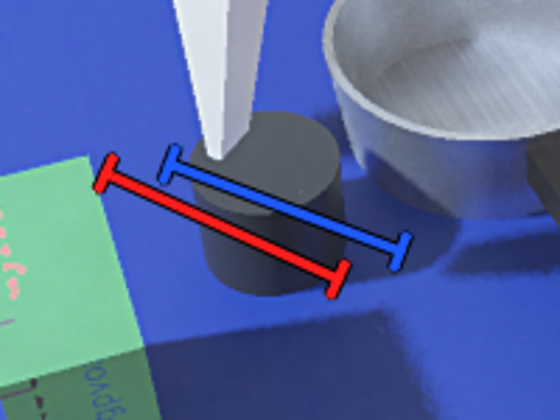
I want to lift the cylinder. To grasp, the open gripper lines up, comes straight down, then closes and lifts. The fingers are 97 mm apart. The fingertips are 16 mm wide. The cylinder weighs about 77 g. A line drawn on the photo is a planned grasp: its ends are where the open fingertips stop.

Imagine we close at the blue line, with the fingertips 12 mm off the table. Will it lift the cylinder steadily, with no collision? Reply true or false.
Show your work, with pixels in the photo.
Open fingertips: (169, 164) and (400, 251)
Way in: clear.
The fingers overlap it by 29 mm from their tips.
Width at the pads: 50 mm
Once gripped, the pads press on it head-on.
Weight: about 77 g
Center of mass: (270, 203), 7 mm horizontally from the middle of where it's gripped
The pads can hold that.
Answer: true
